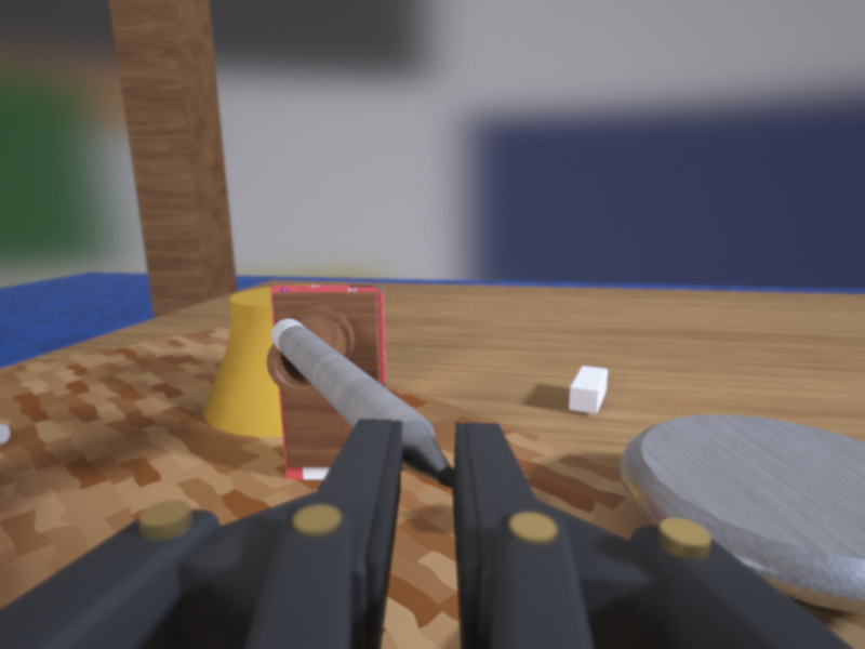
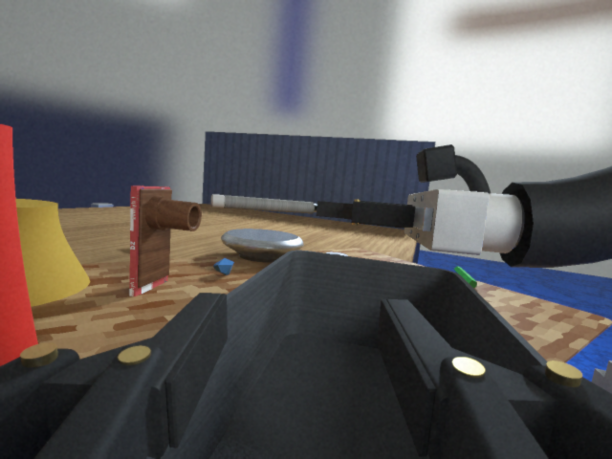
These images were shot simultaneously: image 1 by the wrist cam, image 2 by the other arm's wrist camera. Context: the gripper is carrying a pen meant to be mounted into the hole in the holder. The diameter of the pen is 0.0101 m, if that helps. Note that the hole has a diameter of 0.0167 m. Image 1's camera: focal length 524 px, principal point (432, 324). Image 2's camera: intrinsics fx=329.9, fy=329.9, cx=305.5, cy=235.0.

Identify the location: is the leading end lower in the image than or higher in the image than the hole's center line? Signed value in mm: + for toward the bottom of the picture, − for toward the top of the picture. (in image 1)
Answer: -14.2
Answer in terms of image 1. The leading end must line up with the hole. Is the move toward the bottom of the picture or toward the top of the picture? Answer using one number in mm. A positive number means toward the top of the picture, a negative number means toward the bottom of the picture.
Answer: -14.2
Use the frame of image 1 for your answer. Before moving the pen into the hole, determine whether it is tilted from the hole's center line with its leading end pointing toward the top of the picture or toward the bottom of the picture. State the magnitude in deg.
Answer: 0°
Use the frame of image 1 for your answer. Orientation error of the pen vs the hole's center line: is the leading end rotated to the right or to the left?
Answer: left
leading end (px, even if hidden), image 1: (287, 334)
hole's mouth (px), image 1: (300, 364)
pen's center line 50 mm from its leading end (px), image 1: (341, 382)
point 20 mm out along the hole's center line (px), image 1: (283, 385)
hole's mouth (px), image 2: (194, 217)
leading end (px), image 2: (211, 200)
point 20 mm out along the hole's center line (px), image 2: (218, 219)
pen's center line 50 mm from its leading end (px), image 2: (273, 205)
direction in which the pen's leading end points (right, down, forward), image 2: [-0.93, -0.04, -0.36]
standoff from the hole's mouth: 13.0 mm
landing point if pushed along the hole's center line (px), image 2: (195, 199)
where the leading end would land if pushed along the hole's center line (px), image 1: (297, 324)
